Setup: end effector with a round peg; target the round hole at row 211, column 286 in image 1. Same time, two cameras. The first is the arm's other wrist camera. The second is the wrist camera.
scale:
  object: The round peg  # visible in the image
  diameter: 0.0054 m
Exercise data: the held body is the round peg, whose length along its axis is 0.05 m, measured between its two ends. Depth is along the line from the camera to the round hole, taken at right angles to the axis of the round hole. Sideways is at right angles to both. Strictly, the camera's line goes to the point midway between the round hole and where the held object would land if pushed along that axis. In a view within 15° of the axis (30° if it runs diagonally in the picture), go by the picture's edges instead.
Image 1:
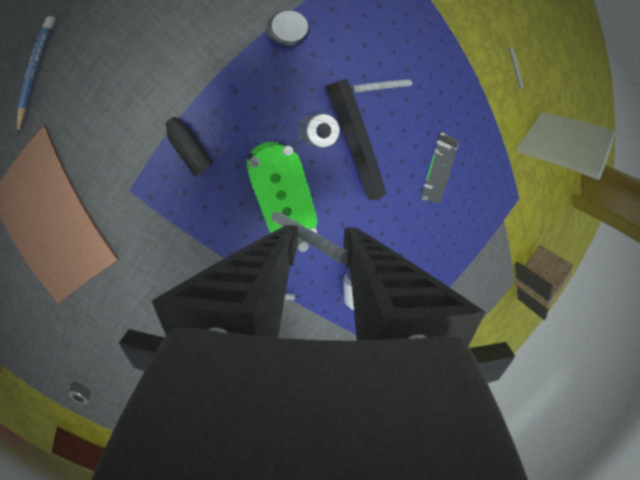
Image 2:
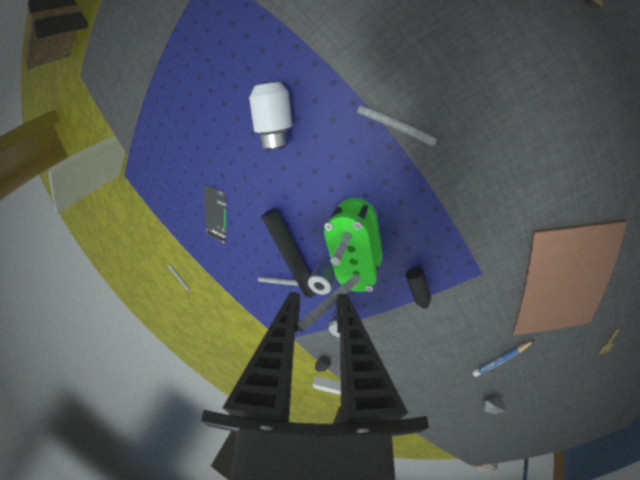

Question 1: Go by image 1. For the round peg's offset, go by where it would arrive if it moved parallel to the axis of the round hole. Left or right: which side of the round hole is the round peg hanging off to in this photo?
left
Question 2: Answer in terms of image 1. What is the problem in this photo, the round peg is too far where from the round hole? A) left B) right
A
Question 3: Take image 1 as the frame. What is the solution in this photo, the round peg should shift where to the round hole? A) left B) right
B
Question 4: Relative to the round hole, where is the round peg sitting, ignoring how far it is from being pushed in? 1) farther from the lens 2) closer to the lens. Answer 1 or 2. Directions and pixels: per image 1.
2
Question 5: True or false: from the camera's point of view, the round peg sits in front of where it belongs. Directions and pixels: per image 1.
True
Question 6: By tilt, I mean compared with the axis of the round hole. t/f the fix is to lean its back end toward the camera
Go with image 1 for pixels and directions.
true
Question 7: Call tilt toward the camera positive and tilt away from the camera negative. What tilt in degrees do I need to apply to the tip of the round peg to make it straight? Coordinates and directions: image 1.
-10°
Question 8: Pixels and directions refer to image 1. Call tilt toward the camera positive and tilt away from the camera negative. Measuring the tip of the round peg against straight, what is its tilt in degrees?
+10°
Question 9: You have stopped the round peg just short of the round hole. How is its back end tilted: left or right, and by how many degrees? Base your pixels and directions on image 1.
Right, 19°
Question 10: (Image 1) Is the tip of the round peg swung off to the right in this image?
No.
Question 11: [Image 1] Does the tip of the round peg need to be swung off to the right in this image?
Yes.
